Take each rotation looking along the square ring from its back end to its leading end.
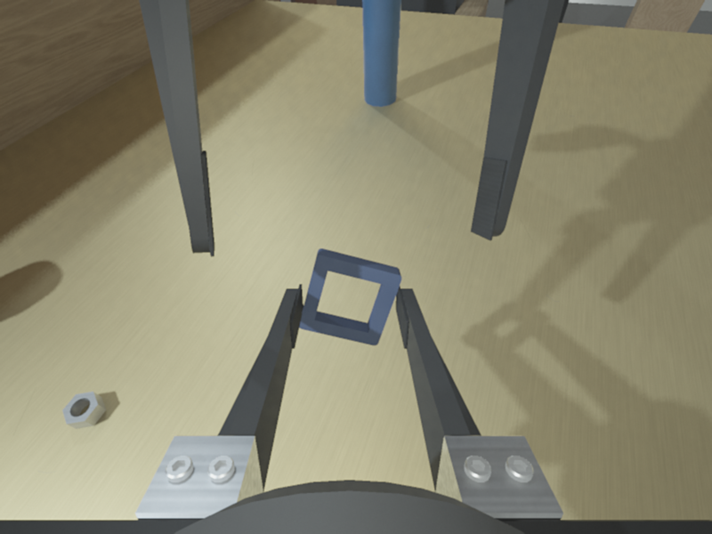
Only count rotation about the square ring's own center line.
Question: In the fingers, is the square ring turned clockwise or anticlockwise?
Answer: Clockwise
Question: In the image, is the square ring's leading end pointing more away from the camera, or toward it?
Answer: Away
